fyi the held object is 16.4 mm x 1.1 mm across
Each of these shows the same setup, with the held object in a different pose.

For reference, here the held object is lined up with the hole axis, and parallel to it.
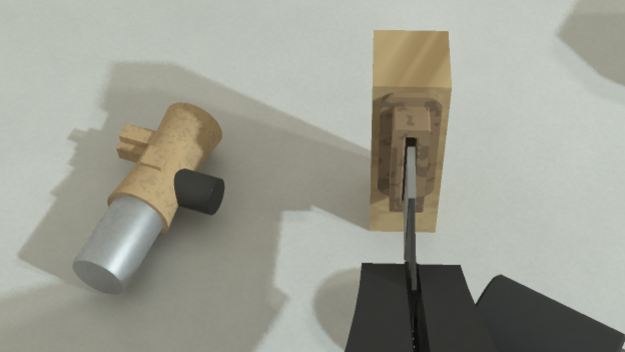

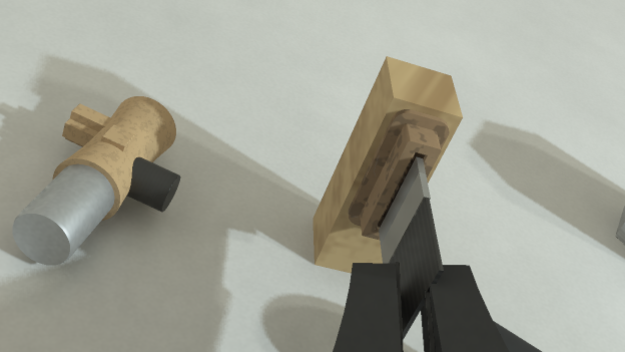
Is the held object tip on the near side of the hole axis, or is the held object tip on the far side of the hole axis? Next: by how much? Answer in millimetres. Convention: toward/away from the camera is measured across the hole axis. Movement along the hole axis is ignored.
Far side, 0.1 mm
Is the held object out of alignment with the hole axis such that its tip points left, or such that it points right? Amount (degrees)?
0°
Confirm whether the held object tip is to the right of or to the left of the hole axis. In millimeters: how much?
Left, 0.1 mm
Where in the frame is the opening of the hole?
(400, 194)
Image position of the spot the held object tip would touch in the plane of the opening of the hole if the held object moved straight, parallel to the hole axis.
(399, 194)

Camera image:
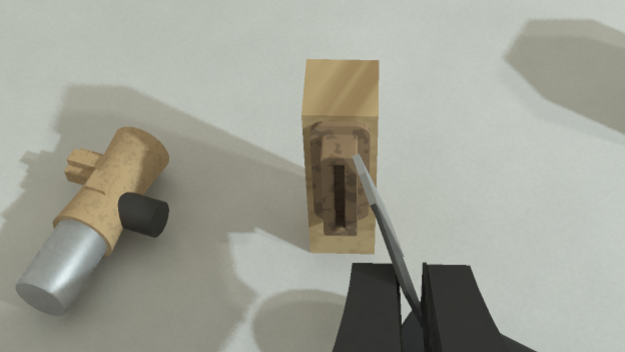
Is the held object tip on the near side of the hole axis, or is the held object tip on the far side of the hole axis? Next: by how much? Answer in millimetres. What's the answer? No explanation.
Near side, 5.7 mm
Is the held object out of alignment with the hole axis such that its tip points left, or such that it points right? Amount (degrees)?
Left, 17°
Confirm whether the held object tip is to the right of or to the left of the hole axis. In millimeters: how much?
Right, 4.9 mm
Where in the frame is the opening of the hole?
(339, 199)
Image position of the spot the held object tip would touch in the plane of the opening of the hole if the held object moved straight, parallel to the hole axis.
(370, 178)

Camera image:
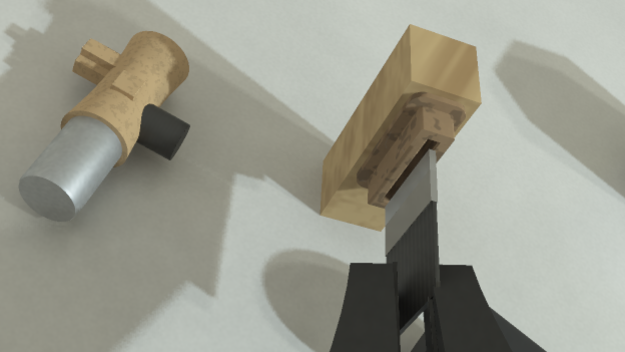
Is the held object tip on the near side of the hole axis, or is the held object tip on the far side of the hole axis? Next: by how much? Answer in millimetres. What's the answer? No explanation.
0.0 mm
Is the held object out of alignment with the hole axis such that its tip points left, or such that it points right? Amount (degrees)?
0°
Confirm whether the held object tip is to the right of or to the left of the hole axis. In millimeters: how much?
0.0 mm
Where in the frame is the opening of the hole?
(409, 172)
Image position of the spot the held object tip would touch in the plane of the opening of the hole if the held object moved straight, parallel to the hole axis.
(409, 172)

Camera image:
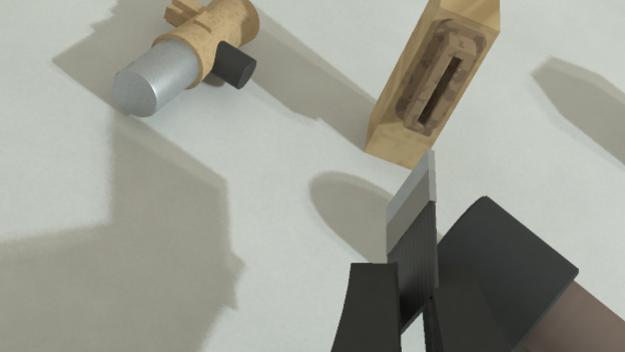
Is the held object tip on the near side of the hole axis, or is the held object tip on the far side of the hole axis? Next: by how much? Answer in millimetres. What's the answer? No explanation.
Near side, 3.8 mm
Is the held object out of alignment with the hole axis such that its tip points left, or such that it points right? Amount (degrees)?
Left, 5°
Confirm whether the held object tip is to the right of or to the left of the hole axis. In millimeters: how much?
Left, 3.7 mm
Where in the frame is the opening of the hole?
(438, 92)
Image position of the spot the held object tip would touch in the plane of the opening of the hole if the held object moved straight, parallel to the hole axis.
(420, 75)

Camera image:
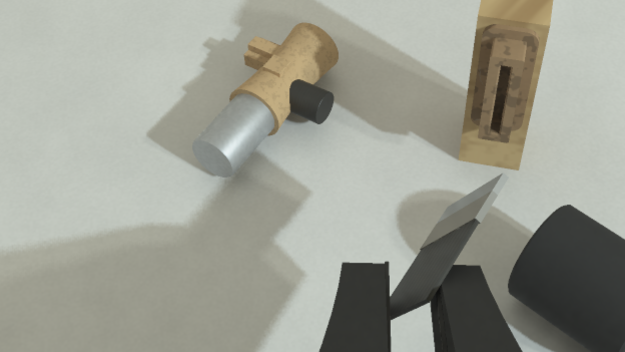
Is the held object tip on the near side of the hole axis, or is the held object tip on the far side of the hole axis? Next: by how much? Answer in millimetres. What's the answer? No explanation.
Near side, 2.3 mm
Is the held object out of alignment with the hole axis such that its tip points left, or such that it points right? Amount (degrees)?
Right, 18°
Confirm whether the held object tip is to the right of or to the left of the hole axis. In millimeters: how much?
Left, 1.3 mm
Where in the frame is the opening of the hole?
(499, 101)
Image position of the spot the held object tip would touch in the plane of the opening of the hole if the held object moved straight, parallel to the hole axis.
(494, 91)

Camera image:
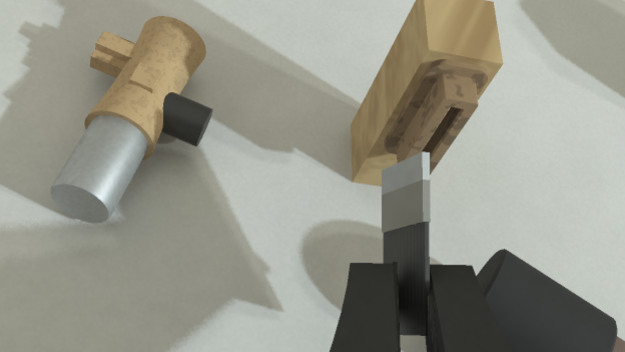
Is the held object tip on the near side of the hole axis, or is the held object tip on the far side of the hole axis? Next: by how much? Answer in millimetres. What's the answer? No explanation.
Near side, 5.2 mm
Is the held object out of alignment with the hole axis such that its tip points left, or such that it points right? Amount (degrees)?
Right, 4°
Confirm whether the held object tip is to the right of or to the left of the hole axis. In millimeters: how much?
Left, 5.2 mm
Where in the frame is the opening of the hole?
(436, 139)
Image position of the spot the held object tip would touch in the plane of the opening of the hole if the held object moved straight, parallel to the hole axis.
(401, 123)

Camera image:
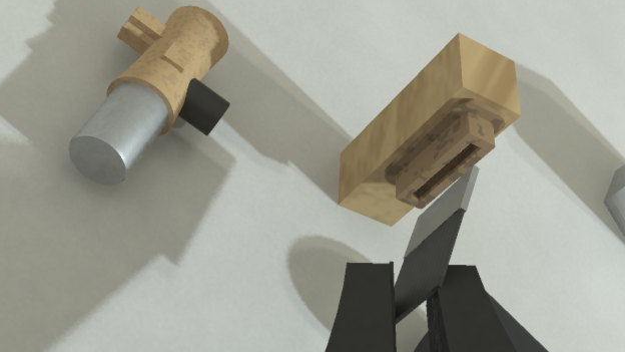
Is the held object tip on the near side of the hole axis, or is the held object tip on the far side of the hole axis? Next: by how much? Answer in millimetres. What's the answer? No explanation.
Near side, 2.9 mm
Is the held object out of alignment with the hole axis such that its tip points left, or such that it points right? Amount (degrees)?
Right, 15°
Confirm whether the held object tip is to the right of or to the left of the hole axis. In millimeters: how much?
Right, 0.5 mm
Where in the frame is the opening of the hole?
(443, 173)
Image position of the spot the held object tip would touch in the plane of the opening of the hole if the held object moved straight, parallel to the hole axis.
(446, 162)
